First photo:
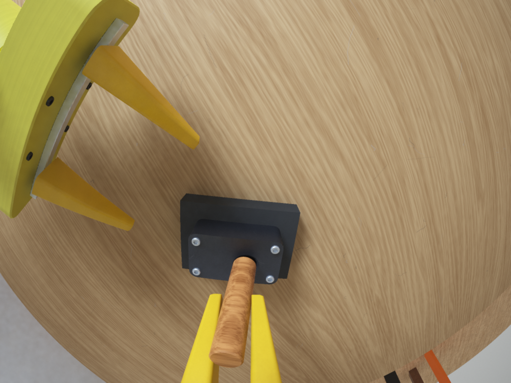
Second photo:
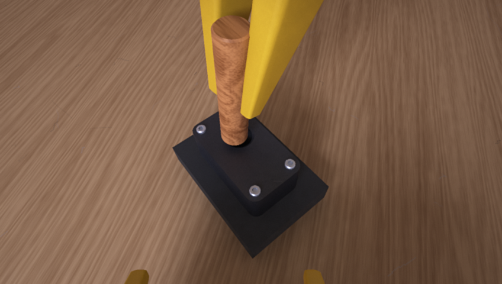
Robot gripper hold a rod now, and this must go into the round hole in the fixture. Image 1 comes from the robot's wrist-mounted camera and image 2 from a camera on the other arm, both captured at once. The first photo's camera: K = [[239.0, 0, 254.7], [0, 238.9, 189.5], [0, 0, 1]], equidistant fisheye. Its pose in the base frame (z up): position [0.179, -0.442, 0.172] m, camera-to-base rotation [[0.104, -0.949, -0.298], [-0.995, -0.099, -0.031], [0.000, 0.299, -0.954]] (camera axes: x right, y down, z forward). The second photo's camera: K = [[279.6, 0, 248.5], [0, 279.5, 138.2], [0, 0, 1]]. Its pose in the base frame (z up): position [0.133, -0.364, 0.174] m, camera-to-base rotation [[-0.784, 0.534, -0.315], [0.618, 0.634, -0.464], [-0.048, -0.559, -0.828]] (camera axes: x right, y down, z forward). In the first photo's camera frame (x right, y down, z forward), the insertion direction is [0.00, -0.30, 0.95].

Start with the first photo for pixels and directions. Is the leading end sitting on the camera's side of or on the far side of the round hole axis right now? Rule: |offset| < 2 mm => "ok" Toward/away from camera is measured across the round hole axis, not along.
Camera's side
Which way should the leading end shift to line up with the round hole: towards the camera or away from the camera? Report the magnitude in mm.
3.7 mm away
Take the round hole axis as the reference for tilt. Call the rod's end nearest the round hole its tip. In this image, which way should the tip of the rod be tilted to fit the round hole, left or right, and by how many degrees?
Left, 4 degrees
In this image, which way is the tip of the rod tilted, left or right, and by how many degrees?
Right, 4 degrees
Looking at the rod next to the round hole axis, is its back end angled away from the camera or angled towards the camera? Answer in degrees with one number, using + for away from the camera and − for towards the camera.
2
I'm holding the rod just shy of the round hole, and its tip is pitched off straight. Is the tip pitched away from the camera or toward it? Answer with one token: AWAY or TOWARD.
TOWARD
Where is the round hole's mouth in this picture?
(245, 265)
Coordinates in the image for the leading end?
(244, 265)
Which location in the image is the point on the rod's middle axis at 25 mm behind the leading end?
(239, 291)
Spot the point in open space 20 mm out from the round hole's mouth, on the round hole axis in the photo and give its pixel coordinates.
(244, 285)
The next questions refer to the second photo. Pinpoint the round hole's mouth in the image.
(239, 135)
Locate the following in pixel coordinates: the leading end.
(234, 134)
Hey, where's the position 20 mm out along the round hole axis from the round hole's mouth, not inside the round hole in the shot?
(236, 113)
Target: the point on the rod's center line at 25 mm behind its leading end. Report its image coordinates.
(233, 107)
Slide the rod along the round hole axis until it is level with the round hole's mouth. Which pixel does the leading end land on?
(235, 139)
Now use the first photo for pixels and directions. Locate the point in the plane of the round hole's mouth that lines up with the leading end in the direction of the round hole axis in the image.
(244, 261)
